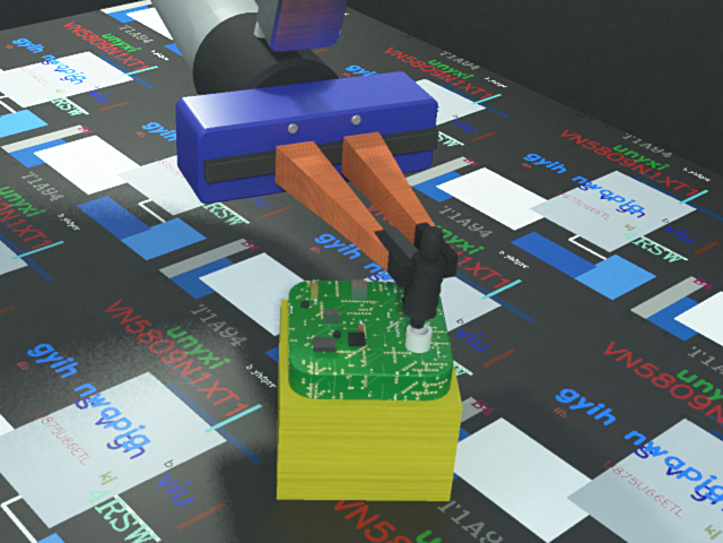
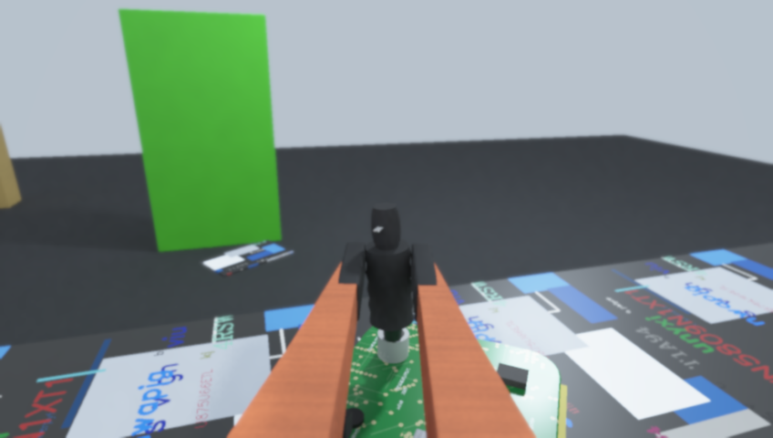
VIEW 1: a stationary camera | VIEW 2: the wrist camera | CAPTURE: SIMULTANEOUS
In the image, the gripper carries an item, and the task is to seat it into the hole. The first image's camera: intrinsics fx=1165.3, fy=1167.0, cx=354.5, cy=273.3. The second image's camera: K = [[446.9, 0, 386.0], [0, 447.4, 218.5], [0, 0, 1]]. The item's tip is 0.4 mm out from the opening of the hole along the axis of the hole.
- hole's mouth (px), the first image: [419, 329]
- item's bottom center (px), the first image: [416, 325]
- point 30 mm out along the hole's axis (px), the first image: [425, 271]
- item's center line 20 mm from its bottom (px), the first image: [423, 286]
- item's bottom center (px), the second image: [392, 337]
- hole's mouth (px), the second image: [393, 333]
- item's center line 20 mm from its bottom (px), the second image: [389, 285]
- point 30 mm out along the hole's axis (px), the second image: [395, 255]
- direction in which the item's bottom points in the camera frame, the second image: [0.06, 0.94, 0.33]
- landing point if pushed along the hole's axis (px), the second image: [392, 338]
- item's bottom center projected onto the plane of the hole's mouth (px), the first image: [416, 325]
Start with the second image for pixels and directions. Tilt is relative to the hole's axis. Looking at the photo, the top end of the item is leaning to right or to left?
left
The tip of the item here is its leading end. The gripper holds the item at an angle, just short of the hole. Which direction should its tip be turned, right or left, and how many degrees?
Left, 4.1 degrees
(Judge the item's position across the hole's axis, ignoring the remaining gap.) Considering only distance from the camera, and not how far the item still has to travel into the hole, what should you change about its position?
Move it farther from the camera
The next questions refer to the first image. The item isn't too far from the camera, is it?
Yes, it is.
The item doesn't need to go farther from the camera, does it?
No, it doesn't.
